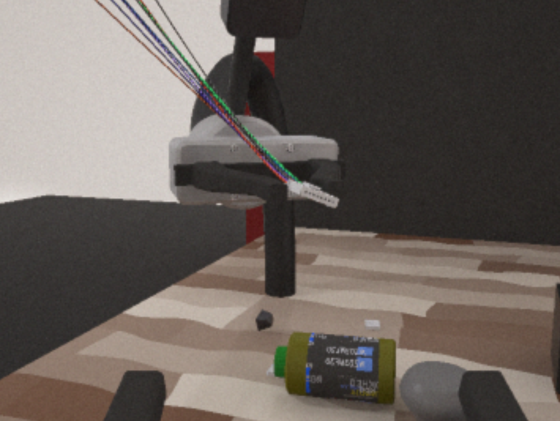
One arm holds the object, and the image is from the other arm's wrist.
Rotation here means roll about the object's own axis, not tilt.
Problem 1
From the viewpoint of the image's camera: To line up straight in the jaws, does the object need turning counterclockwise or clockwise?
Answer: Counterclockwise
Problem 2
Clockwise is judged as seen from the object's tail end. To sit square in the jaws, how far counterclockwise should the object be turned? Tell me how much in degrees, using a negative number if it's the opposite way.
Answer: -21.6
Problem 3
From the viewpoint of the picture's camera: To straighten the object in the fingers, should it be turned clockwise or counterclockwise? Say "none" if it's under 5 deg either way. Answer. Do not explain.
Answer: Counterclockwise
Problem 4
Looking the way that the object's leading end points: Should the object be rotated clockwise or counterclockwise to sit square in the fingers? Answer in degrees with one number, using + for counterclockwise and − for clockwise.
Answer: -21.6
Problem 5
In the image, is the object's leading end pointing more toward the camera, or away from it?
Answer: Toward
